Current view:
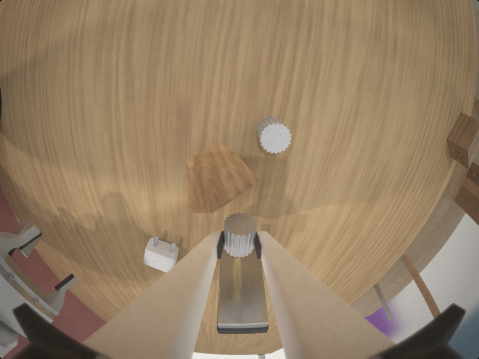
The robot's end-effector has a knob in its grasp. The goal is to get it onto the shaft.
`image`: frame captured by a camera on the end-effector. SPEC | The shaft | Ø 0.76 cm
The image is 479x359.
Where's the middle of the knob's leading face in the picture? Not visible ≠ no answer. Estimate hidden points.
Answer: (238, 245)
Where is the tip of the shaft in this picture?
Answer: (237, 254)
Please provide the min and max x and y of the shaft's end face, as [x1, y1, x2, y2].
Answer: [231, 250, 242, 258]
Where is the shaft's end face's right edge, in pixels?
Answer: (242, 254)
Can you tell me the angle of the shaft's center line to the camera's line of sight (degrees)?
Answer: 37°
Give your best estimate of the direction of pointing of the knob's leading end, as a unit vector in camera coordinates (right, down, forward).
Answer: [-0.05, 0.86, 0.51]
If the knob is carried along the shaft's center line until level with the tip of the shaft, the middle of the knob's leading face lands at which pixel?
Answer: (238, 254)
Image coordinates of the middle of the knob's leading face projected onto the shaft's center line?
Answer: (236, 245)
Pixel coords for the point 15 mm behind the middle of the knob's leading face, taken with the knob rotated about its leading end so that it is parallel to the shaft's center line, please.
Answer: (238, 230)
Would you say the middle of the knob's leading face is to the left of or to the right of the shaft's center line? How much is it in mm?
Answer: Right, 1.3 mm
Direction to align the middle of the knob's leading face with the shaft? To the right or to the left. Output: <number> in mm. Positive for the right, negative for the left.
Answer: -1.3
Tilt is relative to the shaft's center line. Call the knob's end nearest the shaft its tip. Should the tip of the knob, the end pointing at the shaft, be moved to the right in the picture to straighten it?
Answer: Yes
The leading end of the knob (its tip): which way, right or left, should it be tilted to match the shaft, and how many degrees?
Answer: Right, 3°
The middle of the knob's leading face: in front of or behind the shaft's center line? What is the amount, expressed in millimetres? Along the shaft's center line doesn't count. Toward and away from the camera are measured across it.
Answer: In front, 0.2 mm
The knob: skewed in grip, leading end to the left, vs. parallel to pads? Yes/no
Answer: Yes
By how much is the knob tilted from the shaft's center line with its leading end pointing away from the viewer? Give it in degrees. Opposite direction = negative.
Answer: 1
